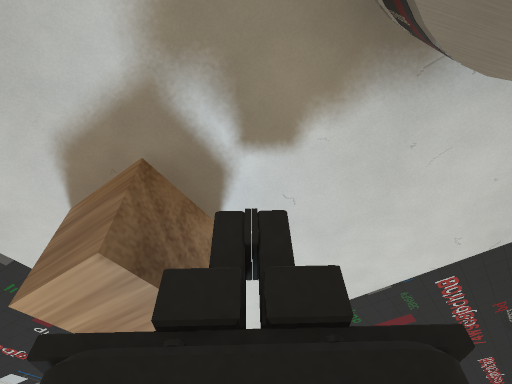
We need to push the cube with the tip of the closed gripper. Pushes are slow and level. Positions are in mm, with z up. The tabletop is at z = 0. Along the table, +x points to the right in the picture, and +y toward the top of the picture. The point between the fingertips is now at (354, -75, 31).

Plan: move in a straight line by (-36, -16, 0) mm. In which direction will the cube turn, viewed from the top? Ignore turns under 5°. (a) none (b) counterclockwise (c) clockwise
a

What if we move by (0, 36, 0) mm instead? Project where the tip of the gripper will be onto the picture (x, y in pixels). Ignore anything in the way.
(250, 142)

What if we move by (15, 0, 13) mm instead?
(296, 254)

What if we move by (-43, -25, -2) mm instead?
(148, 267)
